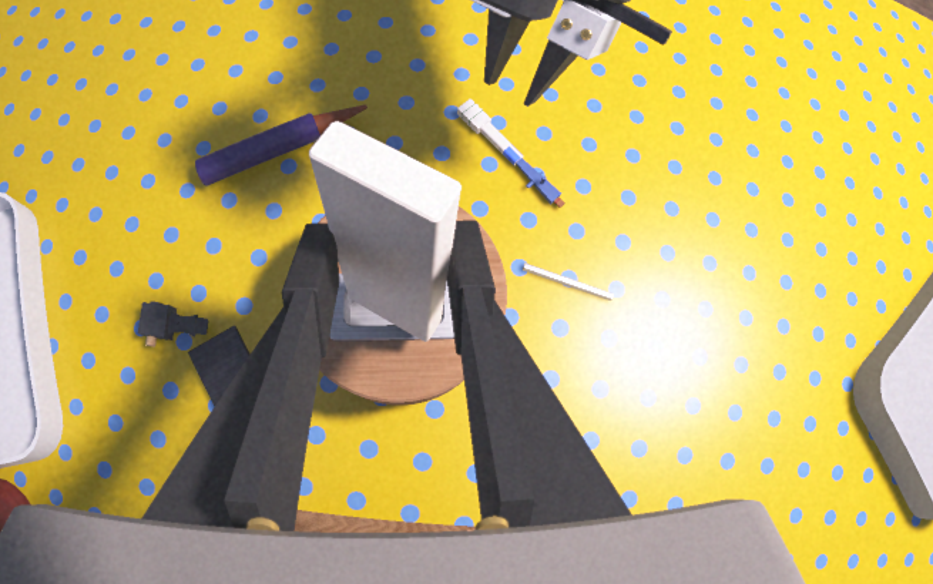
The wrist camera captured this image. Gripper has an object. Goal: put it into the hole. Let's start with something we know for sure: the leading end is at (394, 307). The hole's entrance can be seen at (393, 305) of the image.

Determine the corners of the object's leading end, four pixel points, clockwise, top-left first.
(363, 275), (440, 318), (426, 341), (349, 296)

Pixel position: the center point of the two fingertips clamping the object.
(392, 252)

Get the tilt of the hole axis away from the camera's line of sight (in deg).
11°

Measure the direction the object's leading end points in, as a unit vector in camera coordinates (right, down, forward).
[-0.04, 0.43, 0.90]

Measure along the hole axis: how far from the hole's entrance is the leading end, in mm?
Hard to tell from nearly end-on: probably 6 to 32 mm. A look from the side would settle it.

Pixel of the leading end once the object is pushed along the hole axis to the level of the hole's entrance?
(395, 313)

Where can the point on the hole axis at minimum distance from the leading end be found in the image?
(391, 299)

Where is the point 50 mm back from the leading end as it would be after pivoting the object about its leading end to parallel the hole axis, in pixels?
(389, 278)

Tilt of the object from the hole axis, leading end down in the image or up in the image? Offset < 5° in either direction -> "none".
down

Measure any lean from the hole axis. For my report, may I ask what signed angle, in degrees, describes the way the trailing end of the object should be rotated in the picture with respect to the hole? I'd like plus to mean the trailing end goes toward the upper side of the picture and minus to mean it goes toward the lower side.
-8°

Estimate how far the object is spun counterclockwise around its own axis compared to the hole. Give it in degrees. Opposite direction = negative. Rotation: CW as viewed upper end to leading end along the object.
-32

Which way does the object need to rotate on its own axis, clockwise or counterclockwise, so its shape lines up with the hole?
counterclockwise

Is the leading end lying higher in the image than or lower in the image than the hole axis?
lower

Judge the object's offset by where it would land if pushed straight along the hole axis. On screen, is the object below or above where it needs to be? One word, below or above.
below

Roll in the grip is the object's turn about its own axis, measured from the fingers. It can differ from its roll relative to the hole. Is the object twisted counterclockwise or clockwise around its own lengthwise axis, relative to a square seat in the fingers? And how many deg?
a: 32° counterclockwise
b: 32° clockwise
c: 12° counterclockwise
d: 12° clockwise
b

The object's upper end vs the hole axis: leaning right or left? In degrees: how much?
0°
